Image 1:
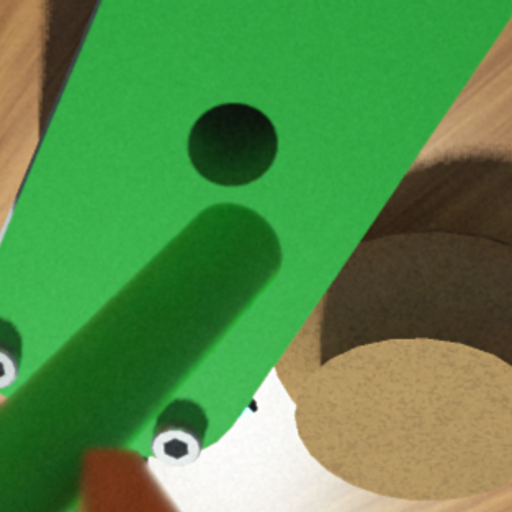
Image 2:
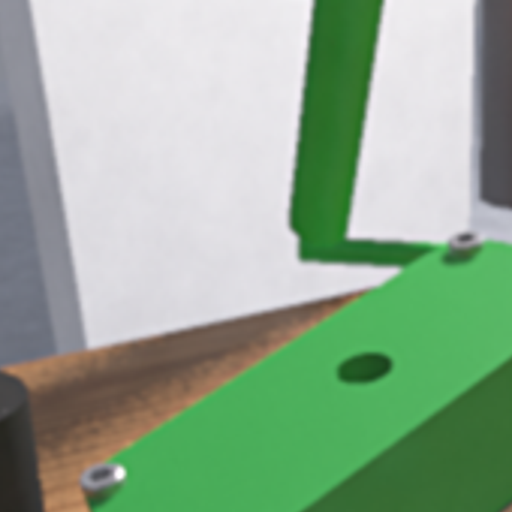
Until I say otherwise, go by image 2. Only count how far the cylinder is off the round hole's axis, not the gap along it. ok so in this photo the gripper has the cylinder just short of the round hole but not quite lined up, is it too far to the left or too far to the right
too far to the left
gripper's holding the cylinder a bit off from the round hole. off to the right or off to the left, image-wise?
to the left
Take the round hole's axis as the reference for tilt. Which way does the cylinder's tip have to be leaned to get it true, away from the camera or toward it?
Toward
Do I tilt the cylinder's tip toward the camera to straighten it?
Yes.
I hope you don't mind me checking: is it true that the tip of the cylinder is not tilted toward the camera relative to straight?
Yes
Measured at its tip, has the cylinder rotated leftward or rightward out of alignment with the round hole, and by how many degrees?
Leftward, 17.6°
